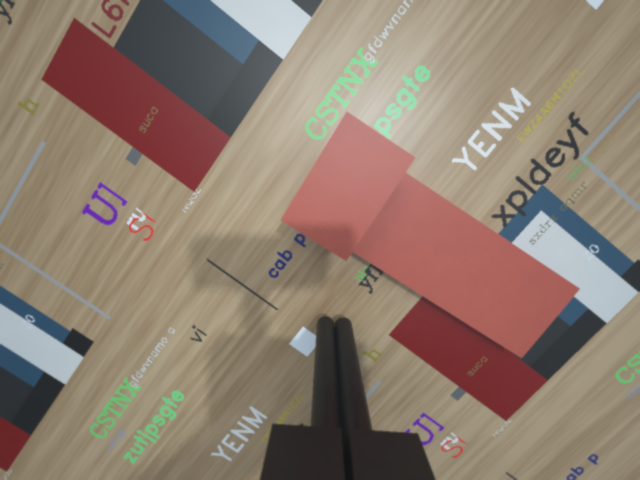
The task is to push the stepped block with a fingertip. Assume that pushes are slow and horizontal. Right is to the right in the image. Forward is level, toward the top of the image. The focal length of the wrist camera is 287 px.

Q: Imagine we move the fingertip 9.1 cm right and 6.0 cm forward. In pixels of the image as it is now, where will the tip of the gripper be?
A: [505, 229]

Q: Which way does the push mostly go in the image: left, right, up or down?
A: right

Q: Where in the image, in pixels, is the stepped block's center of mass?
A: [406, 231]

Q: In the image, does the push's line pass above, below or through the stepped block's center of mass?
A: Below it

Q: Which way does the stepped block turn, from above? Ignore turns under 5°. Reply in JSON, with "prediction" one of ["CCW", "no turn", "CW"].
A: {"prediction": "CCW"}
